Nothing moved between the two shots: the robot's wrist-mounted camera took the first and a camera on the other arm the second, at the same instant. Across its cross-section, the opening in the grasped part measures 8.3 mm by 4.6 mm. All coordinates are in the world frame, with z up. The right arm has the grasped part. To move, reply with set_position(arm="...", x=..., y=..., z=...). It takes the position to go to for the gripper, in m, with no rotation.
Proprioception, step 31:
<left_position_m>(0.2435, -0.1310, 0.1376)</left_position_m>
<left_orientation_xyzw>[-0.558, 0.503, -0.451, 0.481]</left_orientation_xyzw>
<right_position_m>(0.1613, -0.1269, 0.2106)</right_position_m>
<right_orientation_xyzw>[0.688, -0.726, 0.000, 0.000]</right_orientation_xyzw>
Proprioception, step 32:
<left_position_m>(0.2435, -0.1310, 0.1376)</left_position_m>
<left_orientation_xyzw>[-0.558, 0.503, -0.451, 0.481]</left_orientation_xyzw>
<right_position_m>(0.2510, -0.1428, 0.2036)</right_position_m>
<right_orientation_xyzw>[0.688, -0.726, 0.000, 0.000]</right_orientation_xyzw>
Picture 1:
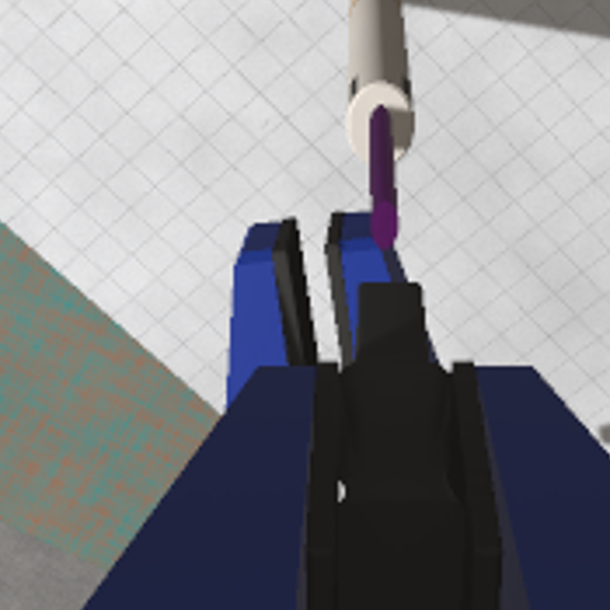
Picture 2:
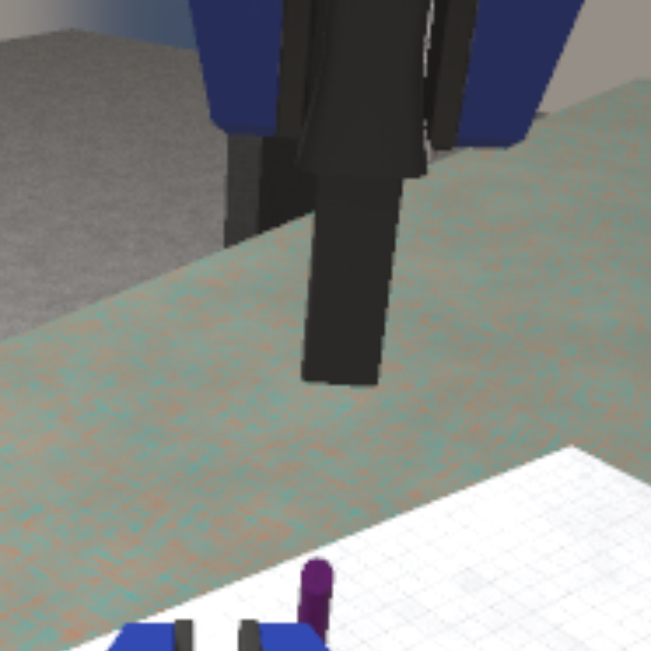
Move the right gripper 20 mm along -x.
set_position(arm="right", x=0.2310, y=-0.1428, z=0.2036)
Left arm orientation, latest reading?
[-0.558, 0.503, -0.451, 0.481]
